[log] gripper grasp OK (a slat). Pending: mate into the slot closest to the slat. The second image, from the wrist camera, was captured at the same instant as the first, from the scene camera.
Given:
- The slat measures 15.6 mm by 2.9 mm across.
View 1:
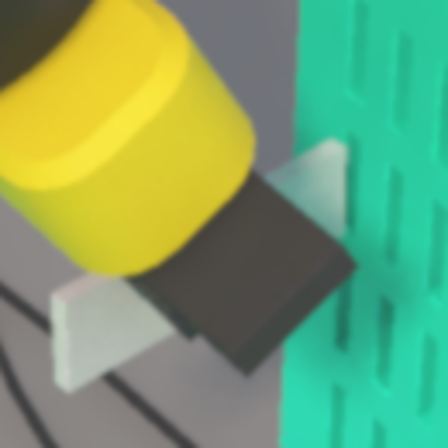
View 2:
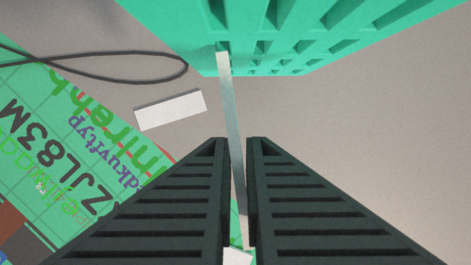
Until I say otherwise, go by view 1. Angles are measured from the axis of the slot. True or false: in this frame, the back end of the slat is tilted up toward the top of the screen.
False
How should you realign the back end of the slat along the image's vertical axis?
Tilt it up
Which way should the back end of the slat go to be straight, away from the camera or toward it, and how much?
Away from the camera, 3 degrees.
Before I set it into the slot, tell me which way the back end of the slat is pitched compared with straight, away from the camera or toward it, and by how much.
Toward the camera by 3°
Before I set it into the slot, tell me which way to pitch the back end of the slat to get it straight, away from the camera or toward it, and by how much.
Away from the camera by 3°
